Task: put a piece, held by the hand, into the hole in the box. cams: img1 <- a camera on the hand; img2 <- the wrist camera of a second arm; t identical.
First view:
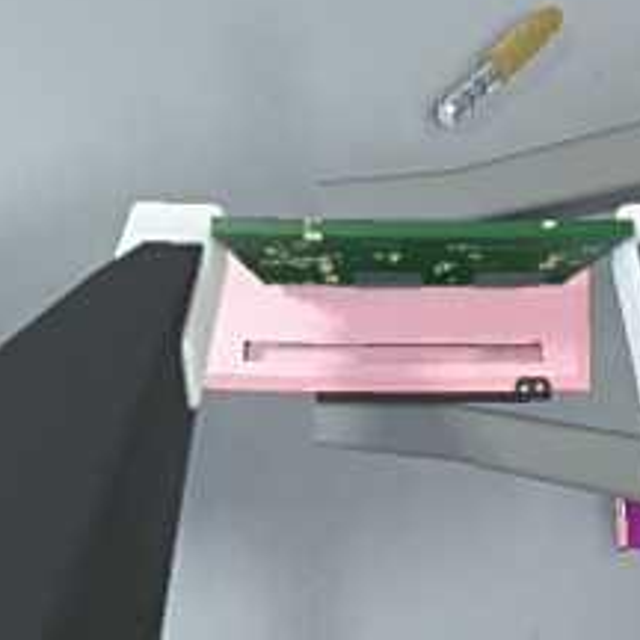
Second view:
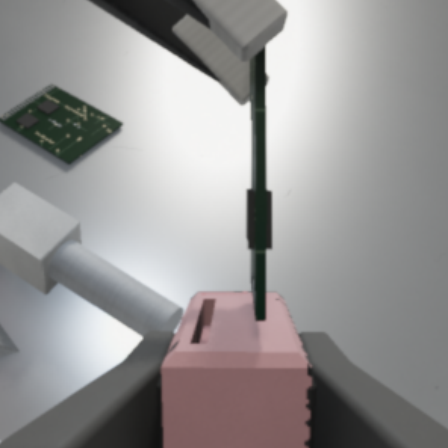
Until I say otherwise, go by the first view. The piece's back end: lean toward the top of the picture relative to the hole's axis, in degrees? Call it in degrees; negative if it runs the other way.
-0.4
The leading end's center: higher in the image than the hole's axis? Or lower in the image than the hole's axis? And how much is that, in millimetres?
Higher, 9.2 mm
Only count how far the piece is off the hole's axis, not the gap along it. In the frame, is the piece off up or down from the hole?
up
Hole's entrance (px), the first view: (392, 353)
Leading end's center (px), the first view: (412, 281)
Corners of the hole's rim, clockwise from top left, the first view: (243, 341), (542, 342), (543, 362), (242, 361)
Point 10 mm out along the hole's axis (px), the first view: (391, 350)
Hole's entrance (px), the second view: (205, 317)
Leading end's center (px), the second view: (256, 296)
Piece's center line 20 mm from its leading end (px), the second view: (257, 182)
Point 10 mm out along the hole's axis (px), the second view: (205, 262)
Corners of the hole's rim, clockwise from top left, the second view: (203, 298), (216, 298), (207, 343), (189, 343)
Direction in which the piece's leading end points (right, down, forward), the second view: [0.00, 0.98, 0.22]
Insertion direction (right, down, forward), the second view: [0.00, 0.98, 0.20]
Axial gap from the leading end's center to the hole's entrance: 4.3 mm
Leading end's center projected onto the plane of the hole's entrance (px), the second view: (256, 320)
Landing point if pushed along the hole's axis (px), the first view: (412, 284)
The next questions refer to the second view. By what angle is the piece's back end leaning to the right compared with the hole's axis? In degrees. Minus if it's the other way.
-0.5
